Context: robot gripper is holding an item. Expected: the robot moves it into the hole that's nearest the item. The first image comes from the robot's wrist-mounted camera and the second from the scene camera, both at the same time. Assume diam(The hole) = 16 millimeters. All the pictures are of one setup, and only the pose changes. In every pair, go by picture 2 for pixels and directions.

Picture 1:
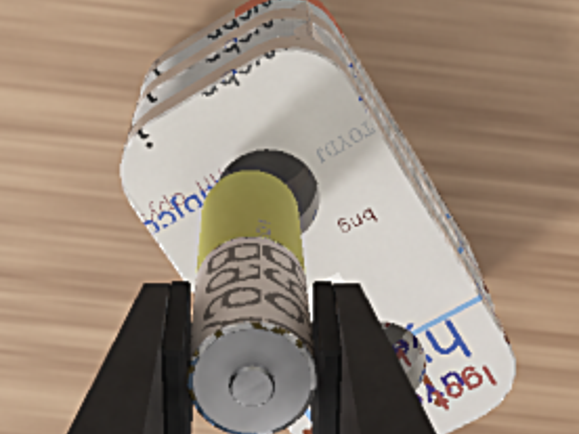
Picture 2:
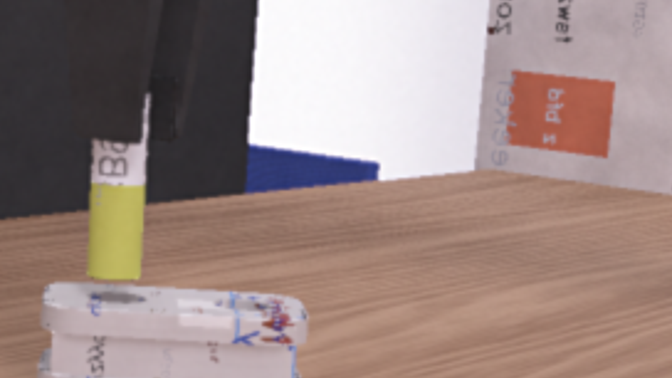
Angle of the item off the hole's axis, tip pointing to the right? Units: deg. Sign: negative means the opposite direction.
1
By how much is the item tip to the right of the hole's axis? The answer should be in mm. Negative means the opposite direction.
-1
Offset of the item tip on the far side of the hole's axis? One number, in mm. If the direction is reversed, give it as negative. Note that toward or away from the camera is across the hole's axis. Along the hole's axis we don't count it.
-2
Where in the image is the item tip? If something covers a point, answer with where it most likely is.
(113, 276)
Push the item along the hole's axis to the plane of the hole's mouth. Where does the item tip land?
(112, 298)
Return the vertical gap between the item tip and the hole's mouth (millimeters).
6 mm

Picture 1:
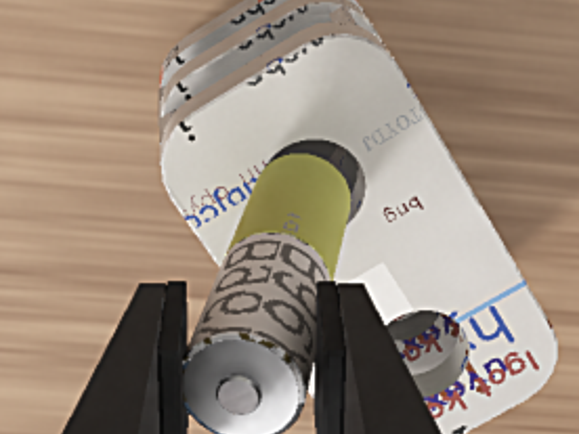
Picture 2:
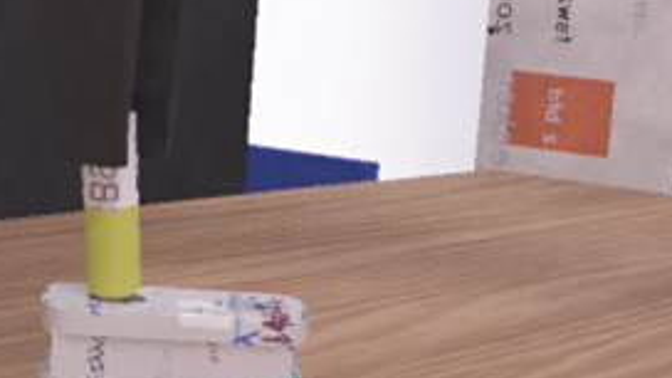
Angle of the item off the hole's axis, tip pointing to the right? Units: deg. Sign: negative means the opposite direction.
5
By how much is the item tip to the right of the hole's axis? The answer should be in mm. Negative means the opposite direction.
-1
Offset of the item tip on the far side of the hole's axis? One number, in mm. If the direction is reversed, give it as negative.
-2
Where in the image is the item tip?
(114, 288)
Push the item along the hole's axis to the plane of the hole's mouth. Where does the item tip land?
(113, 298)
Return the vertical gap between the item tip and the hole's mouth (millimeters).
3 mm

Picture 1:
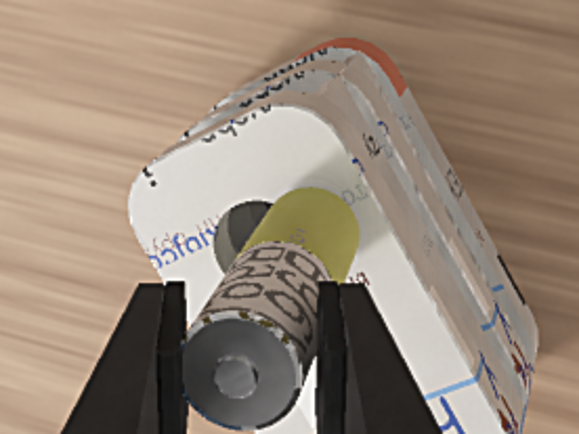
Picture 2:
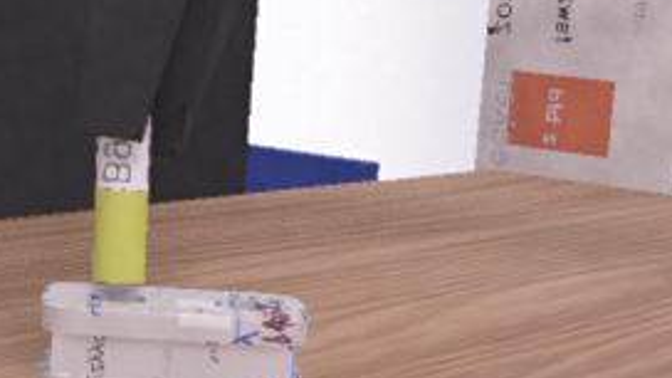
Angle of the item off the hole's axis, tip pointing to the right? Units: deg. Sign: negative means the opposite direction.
2
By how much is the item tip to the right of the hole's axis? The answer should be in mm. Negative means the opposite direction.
0
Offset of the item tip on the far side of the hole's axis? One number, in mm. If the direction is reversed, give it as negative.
10
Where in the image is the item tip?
(118, 282)
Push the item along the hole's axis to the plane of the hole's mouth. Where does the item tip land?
(117, 291)
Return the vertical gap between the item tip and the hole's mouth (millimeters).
2 mm

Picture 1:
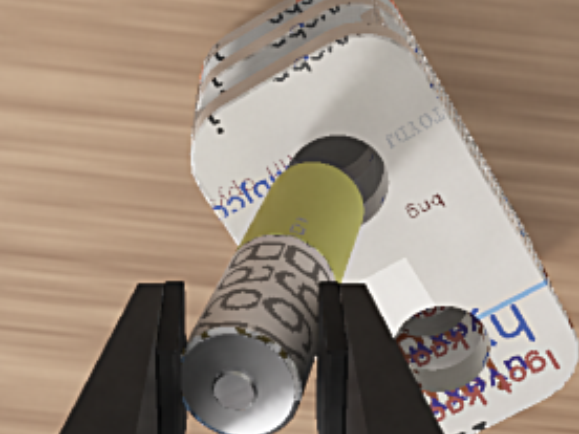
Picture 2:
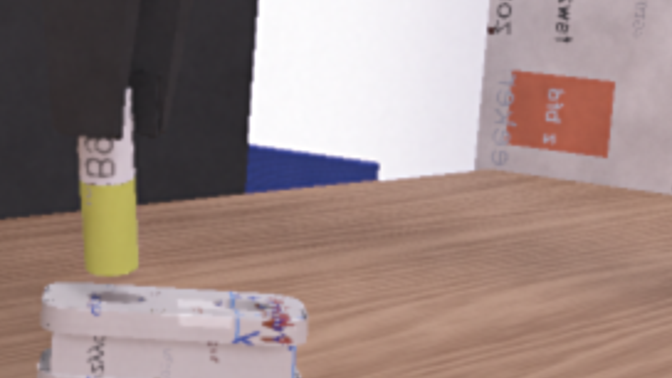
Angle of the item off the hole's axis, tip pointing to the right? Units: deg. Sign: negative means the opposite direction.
6
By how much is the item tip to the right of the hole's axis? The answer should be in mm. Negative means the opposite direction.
-2
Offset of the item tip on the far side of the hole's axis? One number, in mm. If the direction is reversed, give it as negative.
-3
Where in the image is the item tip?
(111, 267)
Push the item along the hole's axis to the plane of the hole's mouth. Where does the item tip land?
(109, 299)
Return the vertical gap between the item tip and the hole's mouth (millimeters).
9 mm

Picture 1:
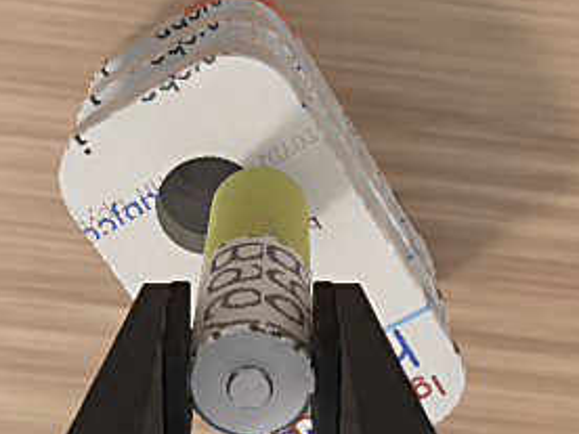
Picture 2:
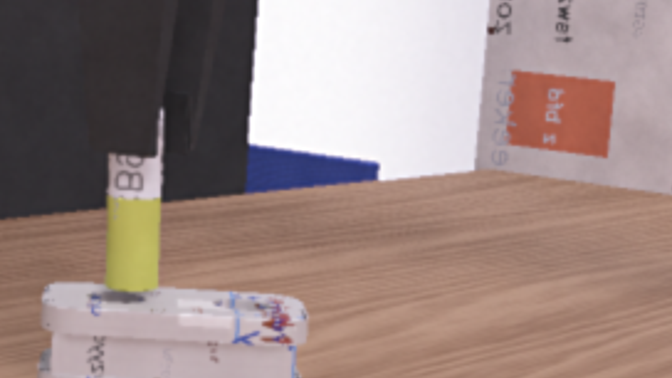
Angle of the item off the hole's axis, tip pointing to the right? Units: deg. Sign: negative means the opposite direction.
2
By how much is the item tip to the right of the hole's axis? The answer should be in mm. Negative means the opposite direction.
4
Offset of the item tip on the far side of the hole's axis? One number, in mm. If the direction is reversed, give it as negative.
6
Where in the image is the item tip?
(131, 287)
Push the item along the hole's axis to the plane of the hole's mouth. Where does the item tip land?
(131, 294)
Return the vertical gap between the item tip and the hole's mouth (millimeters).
2 mm

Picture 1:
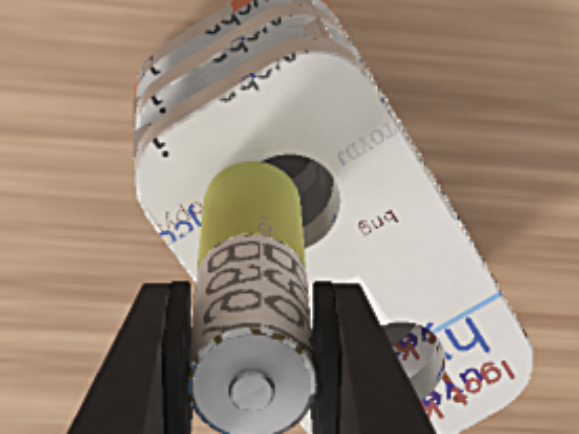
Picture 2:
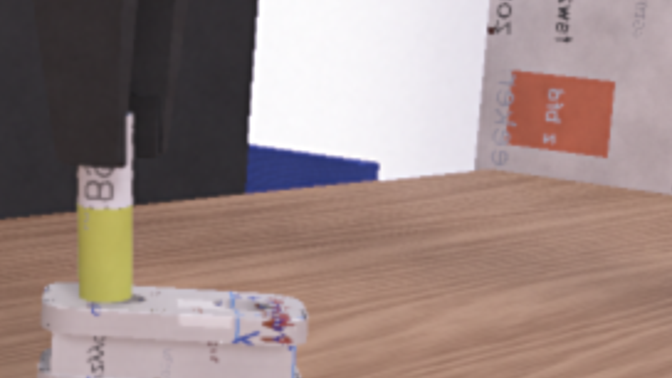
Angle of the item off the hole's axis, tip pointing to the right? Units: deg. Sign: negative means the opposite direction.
4
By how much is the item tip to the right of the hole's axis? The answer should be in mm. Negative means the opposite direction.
-3
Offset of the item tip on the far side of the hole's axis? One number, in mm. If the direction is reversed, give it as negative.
-4
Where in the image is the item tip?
(105, 297)
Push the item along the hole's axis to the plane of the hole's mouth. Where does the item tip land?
(105, 299)
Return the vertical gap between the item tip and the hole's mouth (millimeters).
1 mm
